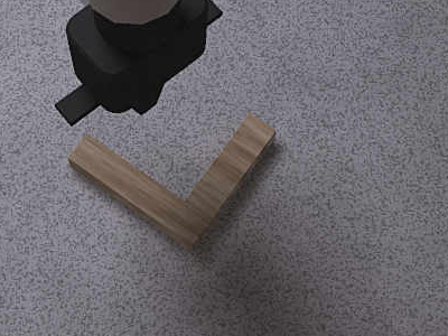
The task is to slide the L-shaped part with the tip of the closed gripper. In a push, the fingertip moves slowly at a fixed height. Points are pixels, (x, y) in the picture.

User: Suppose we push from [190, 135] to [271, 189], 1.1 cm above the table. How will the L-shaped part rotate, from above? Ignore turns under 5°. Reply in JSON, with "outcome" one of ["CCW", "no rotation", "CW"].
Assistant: {"outcome": "CW"}
